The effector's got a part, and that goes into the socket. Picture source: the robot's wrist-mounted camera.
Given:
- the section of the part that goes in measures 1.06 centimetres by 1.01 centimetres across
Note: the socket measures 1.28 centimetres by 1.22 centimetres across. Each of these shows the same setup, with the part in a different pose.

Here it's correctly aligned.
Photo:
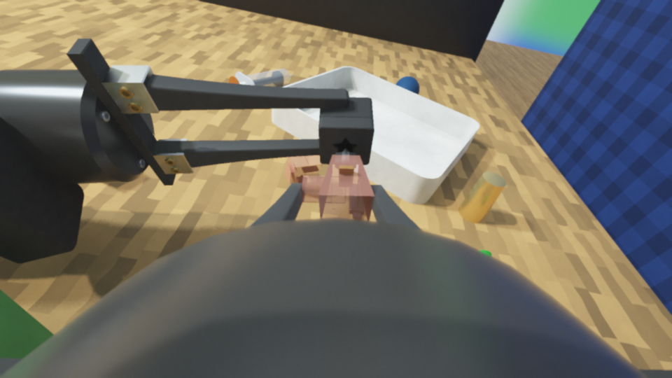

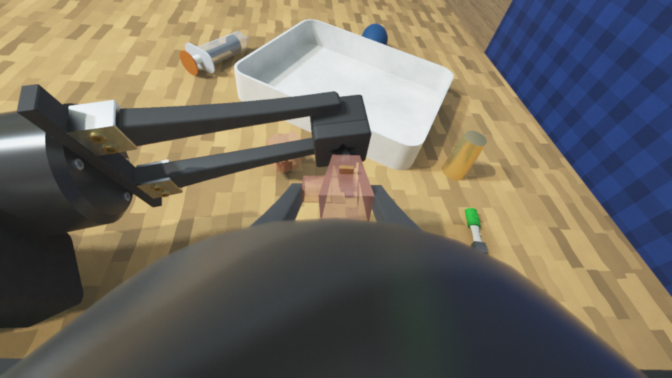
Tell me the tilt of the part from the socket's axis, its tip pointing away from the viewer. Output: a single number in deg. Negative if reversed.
12.2

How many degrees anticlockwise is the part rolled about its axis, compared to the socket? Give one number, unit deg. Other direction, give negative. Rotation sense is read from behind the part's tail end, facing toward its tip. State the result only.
0.0

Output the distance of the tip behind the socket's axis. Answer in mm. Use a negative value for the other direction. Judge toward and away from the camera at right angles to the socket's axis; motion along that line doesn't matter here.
1.8

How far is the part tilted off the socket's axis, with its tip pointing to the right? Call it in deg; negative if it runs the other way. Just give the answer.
8.4

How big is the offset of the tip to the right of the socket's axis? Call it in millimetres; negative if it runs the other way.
1.3

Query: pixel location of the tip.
(345, 155)

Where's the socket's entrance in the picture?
(342, 151)

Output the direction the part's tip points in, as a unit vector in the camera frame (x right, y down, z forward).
[0.01, -0.83, 0.56]

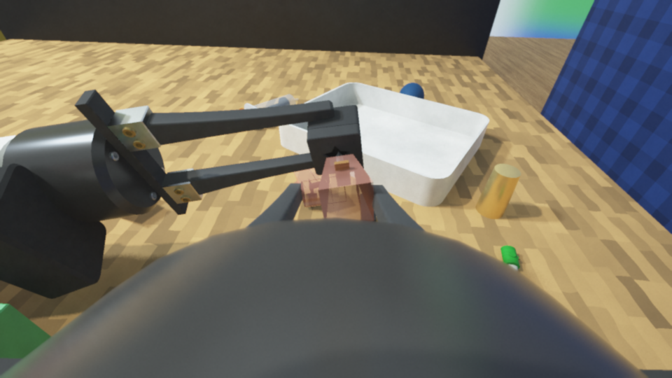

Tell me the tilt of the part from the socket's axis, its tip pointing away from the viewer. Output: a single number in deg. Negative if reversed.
6.9

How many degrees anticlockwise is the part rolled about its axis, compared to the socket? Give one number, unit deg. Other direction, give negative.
-2.5

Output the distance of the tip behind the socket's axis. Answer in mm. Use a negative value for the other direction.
-1.0

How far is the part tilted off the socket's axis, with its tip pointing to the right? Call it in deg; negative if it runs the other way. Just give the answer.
-4.9

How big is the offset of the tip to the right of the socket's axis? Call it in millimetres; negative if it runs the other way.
1.4

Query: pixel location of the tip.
(339, 159)

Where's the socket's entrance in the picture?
(336, 156)

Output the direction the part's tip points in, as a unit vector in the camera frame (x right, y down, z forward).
[-0.11, -0.71, 0.70]

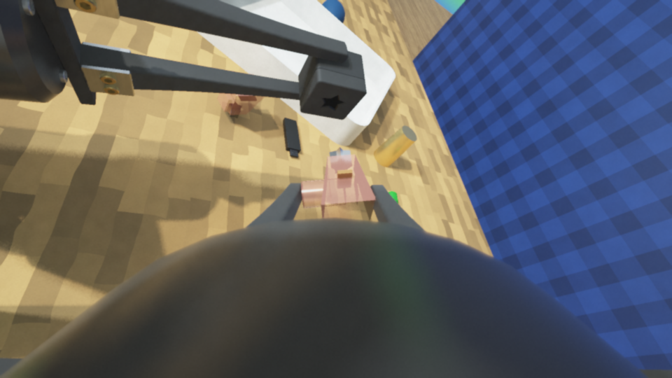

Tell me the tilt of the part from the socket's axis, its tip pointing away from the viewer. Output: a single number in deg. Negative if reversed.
9.3

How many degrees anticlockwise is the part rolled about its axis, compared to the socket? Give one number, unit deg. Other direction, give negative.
24.0

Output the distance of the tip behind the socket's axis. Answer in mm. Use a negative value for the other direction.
1.5

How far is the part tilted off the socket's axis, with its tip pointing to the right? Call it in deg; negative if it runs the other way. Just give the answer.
-1.5

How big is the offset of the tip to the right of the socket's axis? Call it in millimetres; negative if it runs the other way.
1.2

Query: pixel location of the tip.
(339, 152)

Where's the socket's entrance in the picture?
(332, 103)

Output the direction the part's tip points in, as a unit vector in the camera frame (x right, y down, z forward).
[-0.11, -0.89, 0.44]

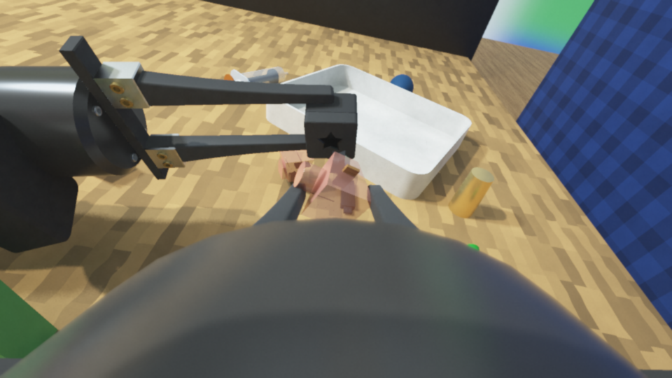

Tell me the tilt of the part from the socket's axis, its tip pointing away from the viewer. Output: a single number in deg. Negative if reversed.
4.8

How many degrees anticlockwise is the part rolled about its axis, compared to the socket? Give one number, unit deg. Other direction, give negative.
-28.3

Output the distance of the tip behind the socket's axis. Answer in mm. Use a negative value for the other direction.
-0.7

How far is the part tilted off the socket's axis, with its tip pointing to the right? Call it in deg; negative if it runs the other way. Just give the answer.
2.2

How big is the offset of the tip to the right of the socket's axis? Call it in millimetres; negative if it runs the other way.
5.1

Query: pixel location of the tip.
(339, 156)

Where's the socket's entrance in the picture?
(330, 142)

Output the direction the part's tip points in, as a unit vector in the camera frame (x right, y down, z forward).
[0.05, -0.78, 0.63]

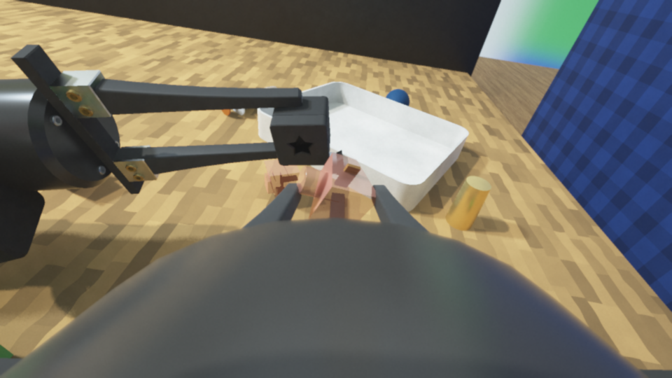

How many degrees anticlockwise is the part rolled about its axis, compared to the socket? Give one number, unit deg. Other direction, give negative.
-27.8

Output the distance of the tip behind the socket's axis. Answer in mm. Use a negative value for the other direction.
2.3

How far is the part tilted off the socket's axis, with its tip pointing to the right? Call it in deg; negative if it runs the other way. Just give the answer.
-5.6

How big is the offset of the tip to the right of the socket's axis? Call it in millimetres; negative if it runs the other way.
19.1

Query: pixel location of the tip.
(337, 156)

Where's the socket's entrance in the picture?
(301, 147)

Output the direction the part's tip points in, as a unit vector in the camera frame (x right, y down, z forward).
[-0.08, -0.78, 0.61]

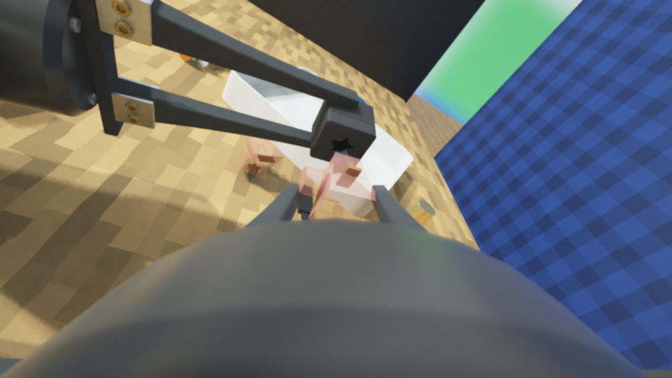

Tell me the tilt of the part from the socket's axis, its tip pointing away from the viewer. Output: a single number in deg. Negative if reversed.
-0.3

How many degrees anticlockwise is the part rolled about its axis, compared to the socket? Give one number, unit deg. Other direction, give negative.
0.0

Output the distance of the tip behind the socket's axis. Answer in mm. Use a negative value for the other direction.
0.1

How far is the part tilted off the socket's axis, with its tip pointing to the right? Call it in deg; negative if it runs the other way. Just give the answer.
0.2

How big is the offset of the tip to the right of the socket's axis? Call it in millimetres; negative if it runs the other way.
0.1

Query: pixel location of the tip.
(342, 155)

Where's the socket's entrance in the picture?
(341, 147)

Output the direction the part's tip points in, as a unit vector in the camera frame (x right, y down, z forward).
[0.00, -0.81, 0.58]

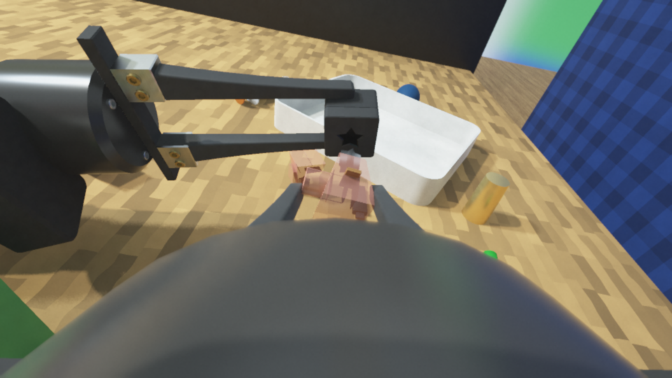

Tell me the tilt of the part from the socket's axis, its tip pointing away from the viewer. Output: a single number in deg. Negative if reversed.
-5.5

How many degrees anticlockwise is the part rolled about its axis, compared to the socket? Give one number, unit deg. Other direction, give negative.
-13.9

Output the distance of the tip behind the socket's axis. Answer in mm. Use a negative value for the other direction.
2.2

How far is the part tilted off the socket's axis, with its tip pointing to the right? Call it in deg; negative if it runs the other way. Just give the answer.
6.8

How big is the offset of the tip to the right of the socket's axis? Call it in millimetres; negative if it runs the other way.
-0.3

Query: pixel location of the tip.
(350, 154)

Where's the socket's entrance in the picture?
(350, 138)

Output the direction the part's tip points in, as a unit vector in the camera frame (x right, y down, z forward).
[0.13, -0.85, 0.51]
